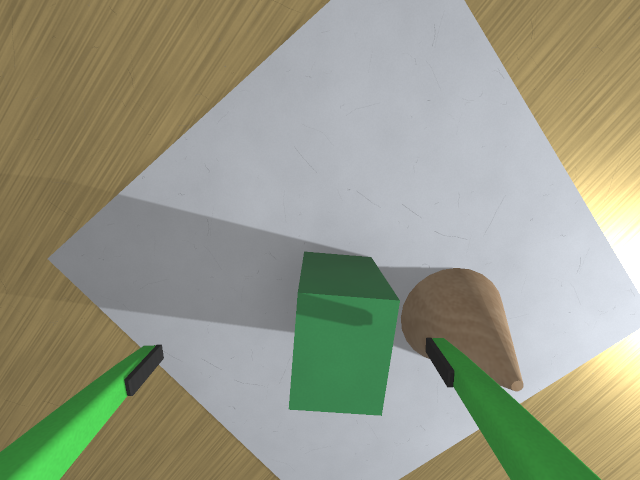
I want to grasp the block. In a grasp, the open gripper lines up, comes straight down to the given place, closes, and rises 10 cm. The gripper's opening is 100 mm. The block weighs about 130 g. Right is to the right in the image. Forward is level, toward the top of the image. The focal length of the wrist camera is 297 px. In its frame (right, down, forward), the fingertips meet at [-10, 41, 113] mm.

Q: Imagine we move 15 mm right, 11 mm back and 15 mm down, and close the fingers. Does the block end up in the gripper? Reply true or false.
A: true
